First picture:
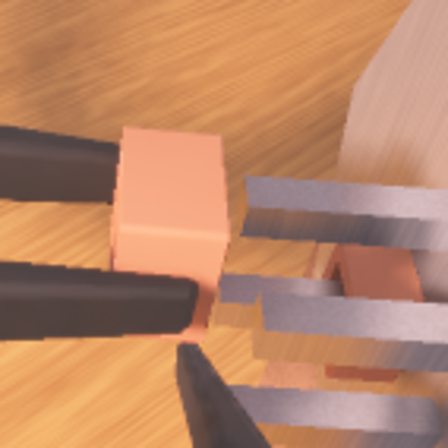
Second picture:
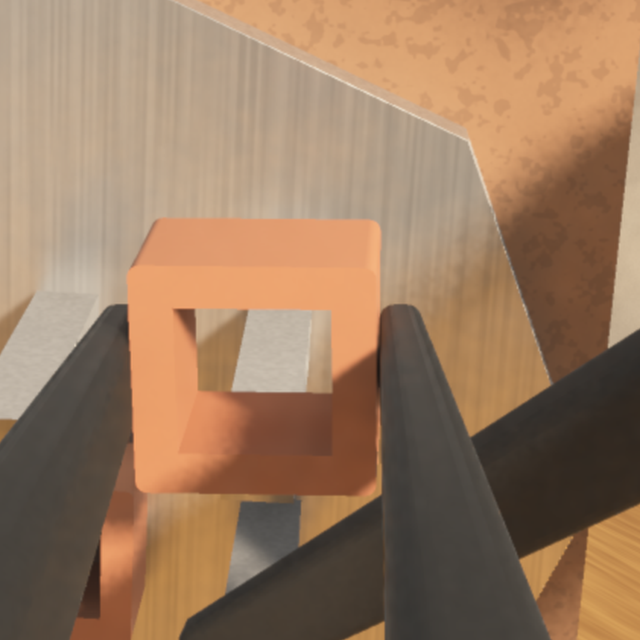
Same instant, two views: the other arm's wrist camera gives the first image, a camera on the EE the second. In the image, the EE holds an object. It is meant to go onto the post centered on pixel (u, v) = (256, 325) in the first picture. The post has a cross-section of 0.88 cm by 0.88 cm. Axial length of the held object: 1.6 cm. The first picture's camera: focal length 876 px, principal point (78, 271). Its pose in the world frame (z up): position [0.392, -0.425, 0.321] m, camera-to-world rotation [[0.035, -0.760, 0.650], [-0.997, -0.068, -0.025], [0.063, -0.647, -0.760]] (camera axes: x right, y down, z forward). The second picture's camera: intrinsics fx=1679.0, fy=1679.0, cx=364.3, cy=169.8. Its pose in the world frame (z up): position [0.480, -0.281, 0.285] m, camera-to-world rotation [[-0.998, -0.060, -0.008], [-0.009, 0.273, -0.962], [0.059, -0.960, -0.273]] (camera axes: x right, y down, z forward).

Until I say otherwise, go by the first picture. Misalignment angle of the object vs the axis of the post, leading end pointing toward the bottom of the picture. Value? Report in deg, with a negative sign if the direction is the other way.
1

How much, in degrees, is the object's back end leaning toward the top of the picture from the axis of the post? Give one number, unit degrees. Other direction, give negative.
1

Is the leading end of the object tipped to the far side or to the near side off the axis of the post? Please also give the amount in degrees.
1° to the near side

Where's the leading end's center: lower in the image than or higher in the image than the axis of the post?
Higher

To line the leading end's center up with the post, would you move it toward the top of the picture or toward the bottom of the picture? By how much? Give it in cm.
1.4 cm down

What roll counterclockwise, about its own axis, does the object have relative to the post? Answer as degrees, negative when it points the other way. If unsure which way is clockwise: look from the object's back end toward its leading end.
3

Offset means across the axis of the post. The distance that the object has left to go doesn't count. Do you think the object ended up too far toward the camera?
Yes

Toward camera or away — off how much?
18 mm toward the camera.
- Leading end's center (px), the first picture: (212, 239)
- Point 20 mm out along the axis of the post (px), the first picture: (146, 318)
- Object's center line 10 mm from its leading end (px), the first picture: (150, 234)
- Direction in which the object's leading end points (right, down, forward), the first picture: [1.00, 0.09, 0.01]
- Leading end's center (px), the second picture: (267, 325)
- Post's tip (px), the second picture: (258, 467)
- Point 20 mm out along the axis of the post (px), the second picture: (245, 550)
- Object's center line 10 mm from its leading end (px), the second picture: (258, 360)
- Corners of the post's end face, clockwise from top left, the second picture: (222, 431), (297, 435), (294, 503), (220, 499)
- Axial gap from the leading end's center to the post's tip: 1.2 cm
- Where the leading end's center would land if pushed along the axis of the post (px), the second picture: (274, 286)
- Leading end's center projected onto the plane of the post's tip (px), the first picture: (288, 244)
